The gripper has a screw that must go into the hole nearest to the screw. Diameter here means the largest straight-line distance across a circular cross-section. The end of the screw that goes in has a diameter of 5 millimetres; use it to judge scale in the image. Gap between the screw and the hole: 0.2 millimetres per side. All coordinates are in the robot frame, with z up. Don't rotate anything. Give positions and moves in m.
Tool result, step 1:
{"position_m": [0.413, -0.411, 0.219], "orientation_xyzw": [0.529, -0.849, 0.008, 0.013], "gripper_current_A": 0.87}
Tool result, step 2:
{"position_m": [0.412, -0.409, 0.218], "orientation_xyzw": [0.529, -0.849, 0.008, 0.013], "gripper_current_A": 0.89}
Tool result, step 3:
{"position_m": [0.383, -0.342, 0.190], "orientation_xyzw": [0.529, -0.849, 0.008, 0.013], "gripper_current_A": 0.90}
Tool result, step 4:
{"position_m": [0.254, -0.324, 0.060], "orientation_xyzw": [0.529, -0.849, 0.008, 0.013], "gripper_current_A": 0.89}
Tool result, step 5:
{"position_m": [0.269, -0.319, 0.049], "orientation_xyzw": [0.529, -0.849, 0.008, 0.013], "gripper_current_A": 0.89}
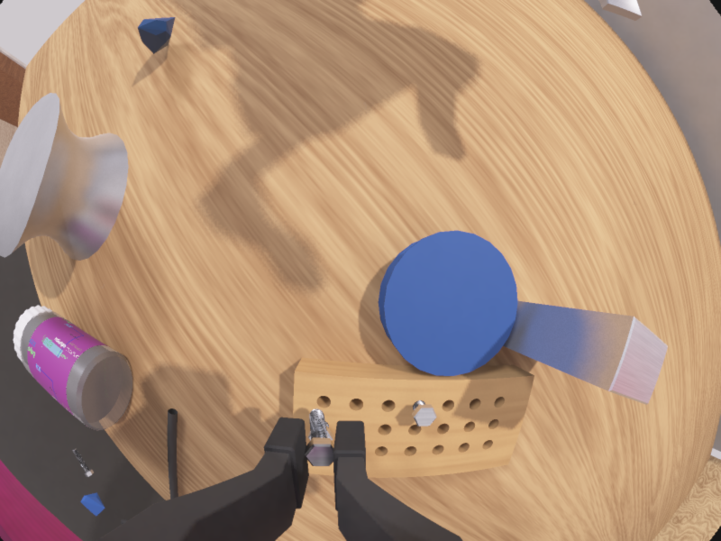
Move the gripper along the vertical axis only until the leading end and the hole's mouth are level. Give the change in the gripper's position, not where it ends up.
[0.000, 0.000, -0.012]
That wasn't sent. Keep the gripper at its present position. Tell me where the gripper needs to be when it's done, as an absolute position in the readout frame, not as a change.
[0.269, -0.319, 0.049]
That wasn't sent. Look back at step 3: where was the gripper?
[0.383, -0.342, 0.190]
